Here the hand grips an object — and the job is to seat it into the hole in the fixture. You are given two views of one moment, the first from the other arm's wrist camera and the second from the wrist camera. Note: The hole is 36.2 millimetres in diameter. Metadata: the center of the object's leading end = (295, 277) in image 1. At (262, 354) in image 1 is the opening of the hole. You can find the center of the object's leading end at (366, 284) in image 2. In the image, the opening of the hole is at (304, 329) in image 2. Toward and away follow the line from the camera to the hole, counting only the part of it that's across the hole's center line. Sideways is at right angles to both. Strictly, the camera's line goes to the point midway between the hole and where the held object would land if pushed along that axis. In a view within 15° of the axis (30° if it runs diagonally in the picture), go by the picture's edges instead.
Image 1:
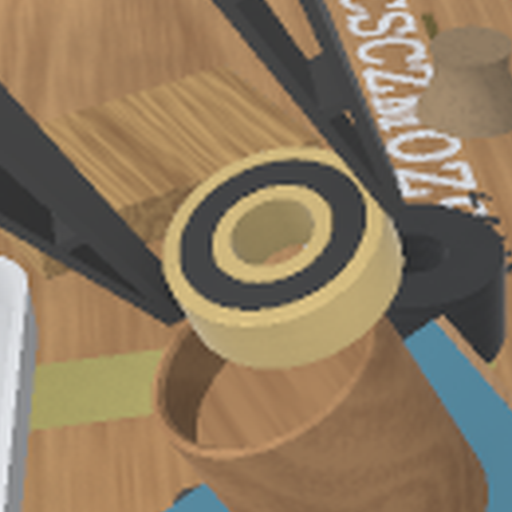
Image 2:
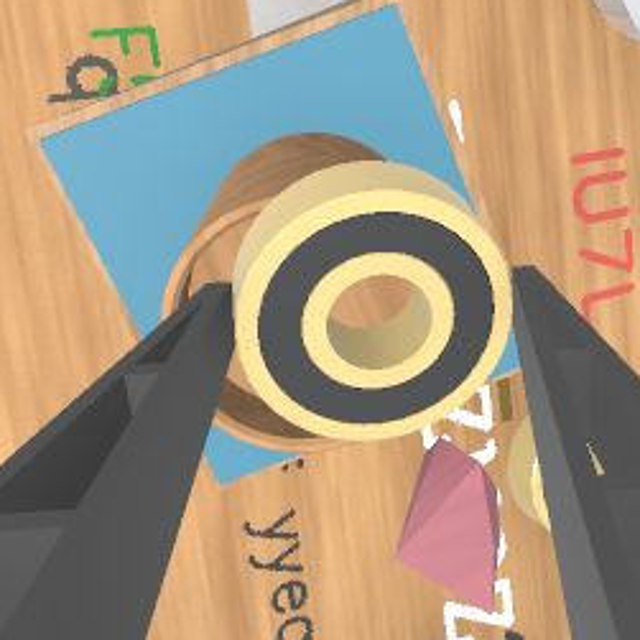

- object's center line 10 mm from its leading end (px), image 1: (275, 239)
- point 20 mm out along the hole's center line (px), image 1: (203, 274)
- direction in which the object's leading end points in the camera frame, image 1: [0.15, 0.56, 0.82]
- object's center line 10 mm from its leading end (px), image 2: (377, 317)
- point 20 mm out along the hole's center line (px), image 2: (296, 389)
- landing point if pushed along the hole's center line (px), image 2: (365, 272)
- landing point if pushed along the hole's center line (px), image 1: (309, 298)

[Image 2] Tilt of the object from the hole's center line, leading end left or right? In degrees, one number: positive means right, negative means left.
-8.1

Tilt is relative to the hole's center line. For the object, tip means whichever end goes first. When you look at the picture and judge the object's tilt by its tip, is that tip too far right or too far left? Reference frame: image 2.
The tip is too far left.

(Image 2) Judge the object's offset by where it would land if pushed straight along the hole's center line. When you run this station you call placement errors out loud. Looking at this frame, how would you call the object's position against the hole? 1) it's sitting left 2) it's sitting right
2

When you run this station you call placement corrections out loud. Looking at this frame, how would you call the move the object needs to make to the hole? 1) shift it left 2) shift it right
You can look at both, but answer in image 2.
1

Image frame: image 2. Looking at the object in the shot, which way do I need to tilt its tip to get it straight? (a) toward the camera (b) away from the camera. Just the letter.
b

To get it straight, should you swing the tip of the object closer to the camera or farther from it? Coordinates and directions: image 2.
farther

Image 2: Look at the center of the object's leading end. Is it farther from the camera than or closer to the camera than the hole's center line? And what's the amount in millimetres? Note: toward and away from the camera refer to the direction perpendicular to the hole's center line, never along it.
closer, 9.2 mm

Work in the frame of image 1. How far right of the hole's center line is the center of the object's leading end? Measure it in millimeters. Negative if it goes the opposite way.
11.4
